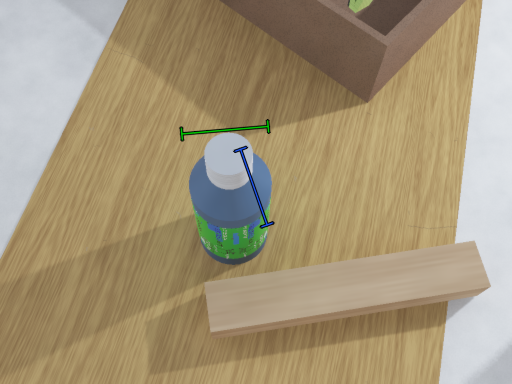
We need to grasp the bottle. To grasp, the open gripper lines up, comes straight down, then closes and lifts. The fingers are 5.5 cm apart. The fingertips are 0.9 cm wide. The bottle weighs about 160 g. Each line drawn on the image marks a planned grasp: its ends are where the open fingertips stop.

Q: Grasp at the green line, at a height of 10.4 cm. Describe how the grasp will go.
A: The fingers miss it, and close on air.
